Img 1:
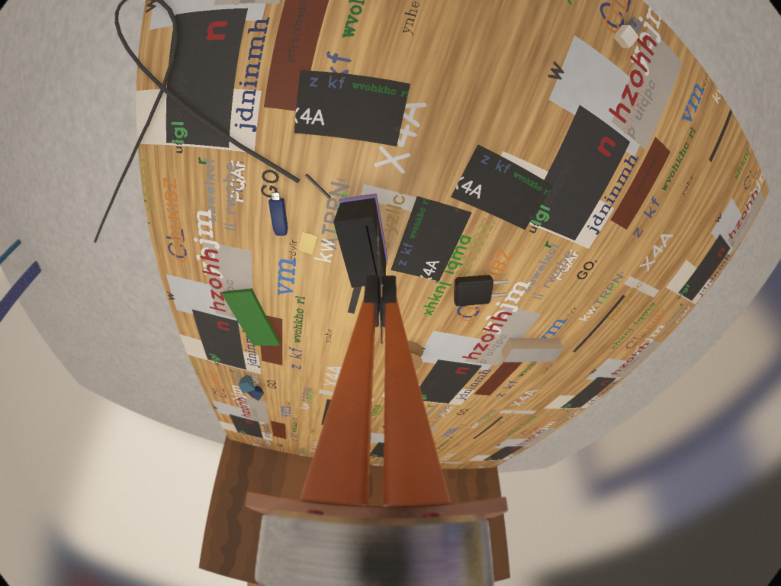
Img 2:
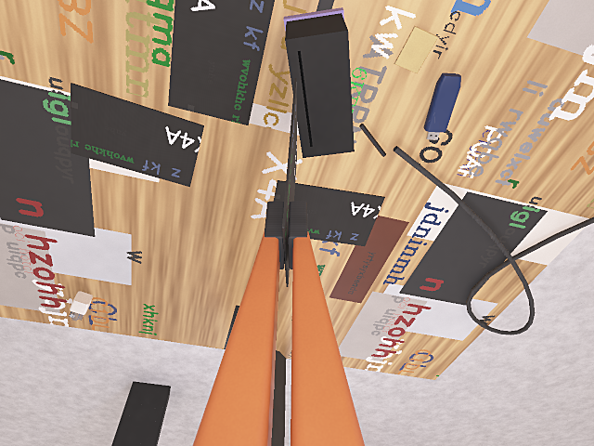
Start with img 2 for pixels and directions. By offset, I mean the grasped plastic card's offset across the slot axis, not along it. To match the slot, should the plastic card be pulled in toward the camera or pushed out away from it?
Pulled in
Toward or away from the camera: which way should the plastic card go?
Toward the camera
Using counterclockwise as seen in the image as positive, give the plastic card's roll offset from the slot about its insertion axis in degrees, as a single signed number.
-8
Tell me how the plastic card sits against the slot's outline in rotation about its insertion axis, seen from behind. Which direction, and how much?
Clockwise, 8 degrees
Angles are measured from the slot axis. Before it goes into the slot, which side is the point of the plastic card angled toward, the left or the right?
It's angled toward the right.
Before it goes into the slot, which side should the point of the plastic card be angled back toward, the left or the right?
It should be angled back toward the left.
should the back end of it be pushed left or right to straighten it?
right
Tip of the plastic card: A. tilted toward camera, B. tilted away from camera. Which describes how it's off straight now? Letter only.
A
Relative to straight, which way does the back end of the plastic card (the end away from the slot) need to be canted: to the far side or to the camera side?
Camera side
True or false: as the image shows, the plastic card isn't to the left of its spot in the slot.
False
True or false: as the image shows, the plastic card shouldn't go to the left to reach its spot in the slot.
True
